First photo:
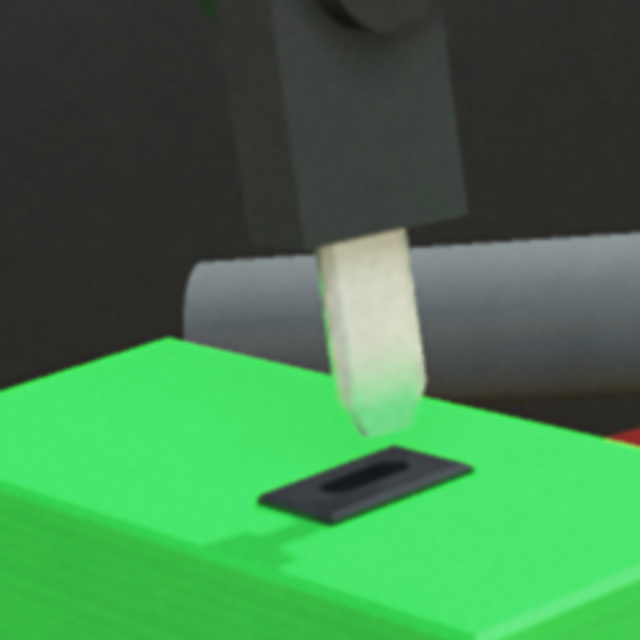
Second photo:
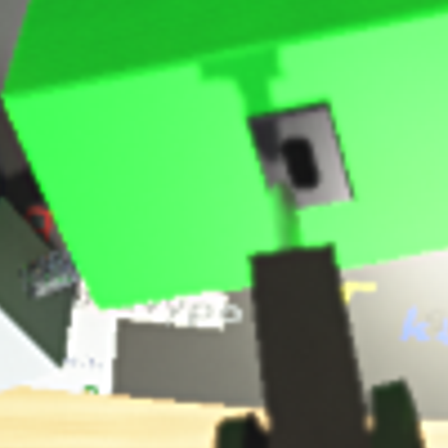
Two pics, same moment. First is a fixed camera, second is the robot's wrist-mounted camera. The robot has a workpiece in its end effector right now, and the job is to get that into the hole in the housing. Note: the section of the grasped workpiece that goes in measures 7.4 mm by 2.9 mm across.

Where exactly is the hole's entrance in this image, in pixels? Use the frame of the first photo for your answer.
(364, 476)
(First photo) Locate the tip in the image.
(386, 431)
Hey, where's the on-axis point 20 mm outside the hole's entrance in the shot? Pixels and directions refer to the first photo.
(331, 221)
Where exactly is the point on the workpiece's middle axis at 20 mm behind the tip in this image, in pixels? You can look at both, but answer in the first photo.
(350, 168)
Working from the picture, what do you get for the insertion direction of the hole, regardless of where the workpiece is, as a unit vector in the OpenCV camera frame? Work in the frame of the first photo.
[0.13, 0.97, 0.22]
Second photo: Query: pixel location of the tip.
(281, 195)
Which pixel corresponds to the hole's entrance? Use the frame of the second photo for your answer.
(301, 163)
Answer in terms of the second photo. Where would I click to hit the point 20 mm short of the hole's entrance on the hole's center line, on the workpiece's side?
(307, 291)
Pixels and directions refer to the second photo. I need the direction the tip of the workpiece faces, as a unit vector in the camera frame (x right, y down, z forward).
[-0.14, -0.53, 0.83]
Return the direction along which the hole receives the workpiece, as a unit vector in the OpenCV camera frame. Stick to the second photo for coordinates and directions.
[-0.07, -0.52, 0.85]
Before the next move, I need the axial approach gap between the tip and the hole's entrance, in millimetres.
3.8
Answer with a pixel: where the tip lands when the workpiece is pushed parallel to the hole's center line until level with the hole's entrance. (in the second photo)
(280, 173)
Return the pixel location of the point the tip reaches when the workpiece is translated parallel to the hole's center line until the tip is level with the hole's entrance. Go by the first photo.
(392, 479)
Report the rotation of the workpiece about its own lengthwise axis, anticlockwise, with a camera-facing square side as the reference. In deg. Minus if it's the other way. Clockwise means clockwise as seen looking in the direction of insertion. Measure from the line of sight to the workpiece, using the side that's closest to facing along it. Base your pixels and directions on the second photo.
-1
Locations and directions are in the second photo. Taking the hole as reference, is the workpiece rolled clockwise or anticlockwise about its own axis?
Clockwise
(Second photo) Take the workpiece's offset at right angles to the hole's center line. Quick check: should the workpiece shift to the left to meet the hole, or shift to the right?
It should shift to the right.
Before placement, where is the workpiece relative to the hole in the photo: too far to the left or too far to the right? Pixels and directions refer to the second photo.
It's too far to the left.
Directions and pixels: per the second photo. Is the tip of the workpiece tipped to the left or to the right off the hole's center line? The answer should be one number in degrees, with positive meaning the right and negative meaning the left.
-4
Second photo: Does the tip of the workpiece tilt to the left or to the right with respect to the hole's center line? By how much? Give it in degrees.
4° left
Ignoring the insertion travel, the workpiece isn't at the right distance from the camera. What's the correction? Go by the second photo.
Bring it closer to the camera.
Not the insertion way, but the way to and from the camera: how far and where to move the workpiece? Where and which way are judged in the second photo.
1.2 mm closer to the camera
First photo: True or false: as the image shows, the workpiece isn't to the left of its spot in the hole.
True
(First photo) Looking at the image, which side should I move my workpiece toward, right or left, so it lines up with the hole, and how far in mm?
Left, 2.1 mm
